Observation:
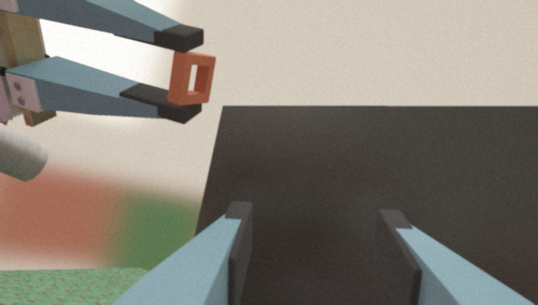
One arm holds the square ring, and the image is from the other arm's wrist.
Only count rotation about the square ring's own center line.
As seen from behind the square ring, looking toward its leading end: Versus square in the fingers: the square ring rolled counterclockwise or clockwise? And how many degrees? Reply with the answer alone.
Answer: Counterclockwise, 15°

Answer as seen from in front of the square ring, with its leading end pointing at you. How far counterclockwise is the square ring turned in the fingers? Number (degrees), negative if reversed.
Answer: -15
